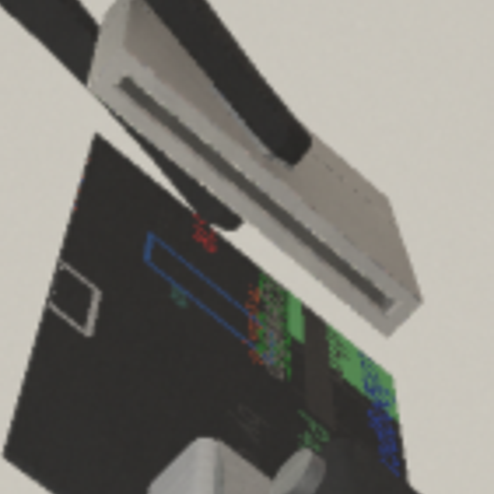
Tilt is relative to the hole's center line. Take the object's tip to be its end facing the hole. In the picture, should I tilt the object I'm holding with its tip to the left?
Yes
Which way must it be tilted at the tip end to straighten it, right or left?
left
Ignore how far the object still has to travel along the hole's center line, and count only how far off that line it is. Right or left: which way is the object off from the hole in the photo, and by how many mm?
Left, 2.6 mm
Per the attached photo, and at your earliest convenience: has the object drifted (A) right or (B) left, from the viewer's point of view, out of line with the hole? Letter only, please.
B
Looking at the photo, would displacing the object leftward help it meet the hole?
No
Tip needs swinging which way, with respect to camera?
Away from the camera.
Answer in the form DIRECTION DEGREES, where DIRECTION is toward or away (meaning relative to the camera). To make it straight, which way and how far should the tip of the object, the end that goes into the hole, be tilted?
away 2
